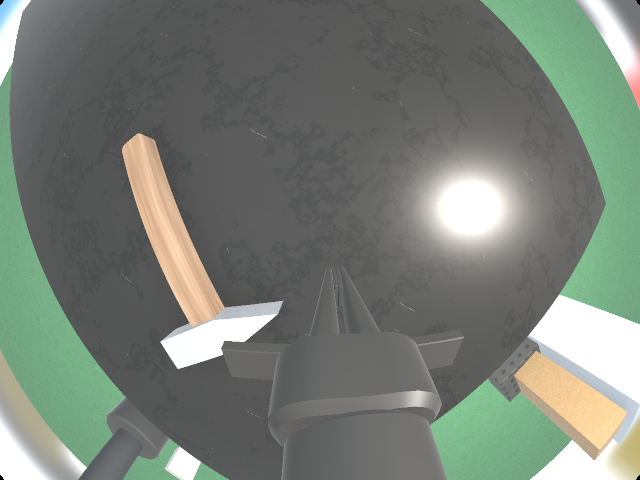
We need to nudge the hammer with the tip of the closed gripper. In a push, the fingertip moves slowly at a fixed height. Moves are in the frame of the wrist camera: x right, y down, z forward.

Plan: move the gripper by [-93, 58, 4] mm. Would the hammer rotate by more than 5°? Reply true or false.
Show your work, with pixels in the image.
The push goes from [334, 275] to [216, 343].
In the image, it goes mostly left.
The center of mass is at [207, 325].
The push's line passes below the center of mass.
Pushing left, below the center of mass, turns it clockwise.
Answer: true
